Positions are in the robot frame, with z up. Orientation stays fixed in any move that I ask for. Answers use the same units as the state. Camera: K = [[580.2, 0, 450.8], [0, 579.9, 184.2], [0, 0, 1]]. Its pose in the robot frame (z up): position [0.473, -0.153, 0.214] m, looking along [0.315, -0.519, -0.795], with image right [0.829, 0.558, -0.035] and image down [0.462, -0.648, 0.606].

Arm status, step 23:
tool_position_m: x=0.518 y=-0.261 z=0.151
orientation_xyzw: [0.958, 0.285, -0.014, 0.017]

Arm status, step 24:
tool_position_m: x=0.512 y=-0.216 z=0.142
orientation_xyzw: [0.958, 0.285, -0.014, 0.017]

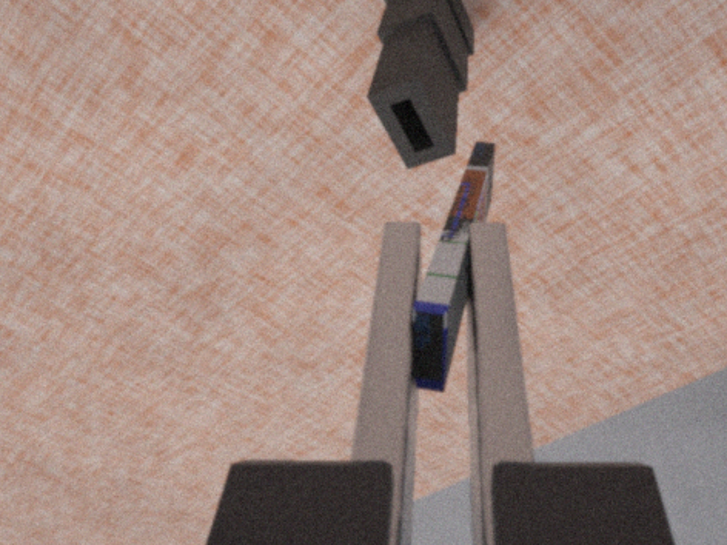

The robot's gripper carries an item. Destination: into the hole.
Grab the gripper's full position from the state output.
x=0.512 y=-0.216 z=0.142
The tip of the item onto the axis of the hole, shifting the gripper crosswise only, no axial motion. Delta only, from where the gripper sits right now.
x=-0.017 y=-0.008 z=0.000
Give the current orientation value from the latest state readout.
[0.958, 0.285, -0.014, 0.017]
